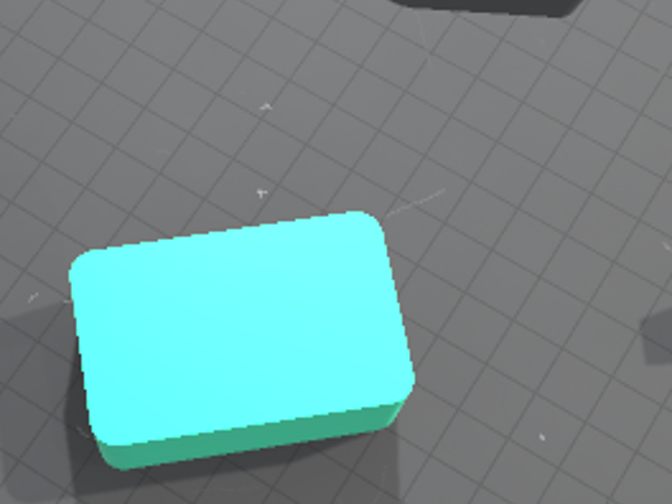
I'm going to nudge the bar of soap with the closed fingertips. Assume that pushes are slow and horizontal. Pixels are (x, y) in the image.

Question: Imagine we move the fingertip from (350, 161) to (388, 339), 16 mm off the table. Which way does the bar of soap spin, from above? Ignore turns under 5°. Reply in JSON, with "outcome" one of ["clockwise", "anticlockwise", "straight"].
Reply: {"outcome": "clockwise"}
